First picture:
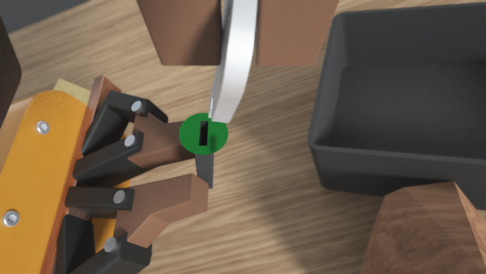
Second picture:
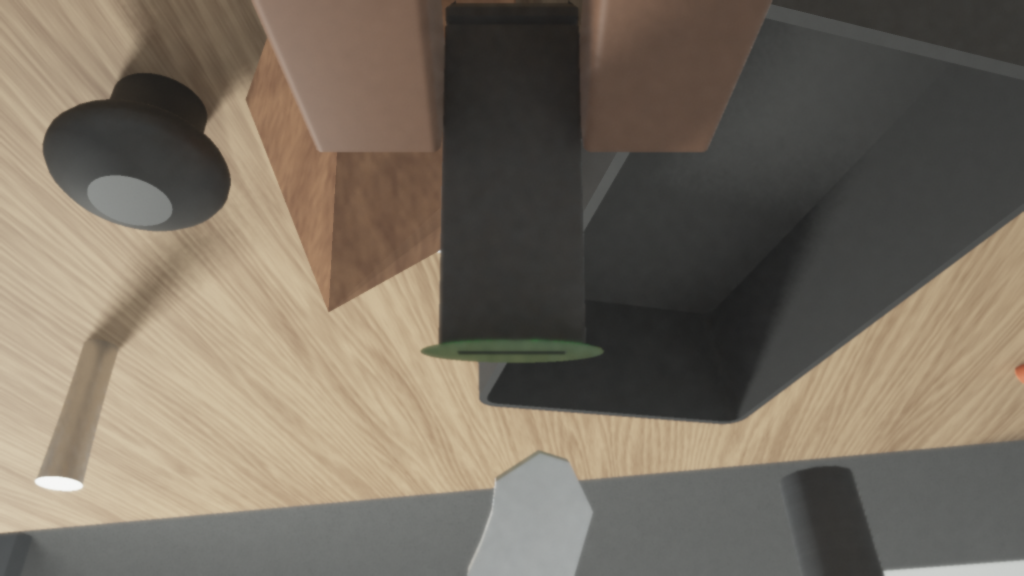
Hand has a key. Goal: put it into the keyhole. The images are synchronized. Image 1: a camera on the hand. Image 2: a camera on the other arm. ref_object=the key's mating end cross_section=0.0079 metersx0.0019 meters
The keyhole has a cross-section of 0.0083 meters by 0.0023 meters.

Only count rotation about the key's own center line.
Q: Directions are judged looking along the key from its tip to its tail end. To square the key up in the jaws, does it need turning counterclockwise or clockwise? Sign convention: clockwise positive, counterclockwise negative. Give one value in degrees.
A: 5.0
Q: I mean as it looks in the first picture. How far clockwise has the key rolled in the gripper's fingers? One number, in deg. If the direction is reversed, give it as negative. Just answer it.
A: 5.0
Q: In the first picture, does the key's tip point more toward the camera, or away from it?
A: away
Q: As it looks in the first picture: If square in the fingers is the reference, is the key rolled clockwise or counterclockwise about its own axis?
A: clockwise
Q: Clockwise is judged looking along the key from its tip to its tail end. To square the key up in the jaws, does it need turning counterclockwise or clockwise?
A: clockwise
